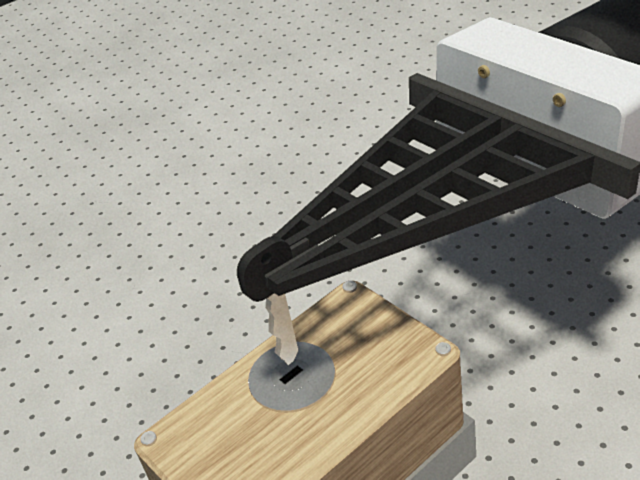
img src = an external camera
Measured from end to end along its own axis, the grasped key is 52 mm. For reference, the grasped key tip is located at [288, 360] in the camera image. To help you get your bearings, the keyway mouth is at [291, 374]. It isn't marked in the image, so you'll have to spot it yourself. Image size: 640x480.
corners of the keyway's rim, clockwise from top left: [278, 379], [297, 365], [303, 370], [285, 384]
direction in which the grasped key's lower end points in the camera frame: [0.14, 0.74, 0.66]
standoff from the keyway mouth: 7.0 mm
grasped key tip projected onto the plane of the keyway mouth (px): [291, 374]
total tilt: 0.2°
